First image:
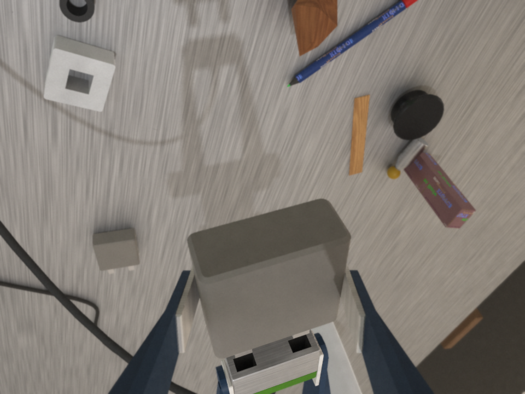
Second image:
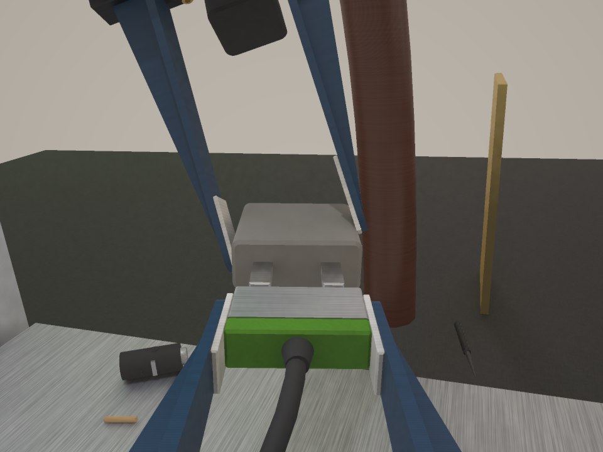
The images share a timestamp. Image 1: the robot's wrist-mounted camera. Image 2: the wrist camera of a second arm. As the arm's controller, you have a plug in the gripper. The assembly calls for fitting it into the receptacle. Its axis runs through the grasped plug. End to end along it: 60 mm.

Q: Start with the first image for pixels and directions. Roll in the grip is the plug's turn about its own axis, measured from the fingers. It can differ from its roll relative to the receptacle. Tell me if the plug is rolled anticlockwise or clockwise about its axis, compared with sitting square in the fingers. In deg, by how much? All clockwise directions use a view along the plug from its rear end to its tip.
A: Anticlockwise, 19.6°
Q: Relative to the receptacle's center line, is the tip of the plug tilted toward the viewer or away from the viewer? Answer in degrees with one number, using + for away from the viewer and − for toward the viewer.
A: 0.1
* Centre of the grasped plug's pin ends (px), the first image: (271, 341)
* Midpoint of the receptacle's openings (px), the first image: (272, 352)
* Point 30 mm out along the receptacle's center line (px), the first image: (272, 310)
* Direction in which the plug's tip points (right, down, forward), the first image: [0.02, 0.71, 0.71]
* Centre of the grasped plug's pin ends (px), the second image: (296, 289)
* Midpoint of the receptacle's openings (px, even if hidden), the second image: (298, 303)
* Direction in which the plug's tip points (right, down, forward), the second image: [0.01, 0.33, -0.94]
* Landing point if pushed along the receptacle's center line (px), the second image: (296, 303)
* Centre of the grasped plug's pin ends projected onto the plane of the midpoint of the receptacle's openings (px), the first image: (271, 352)
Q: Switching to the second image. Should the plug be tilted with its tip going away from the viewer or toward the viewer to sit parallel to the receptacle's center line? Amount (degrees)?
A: 0.0°
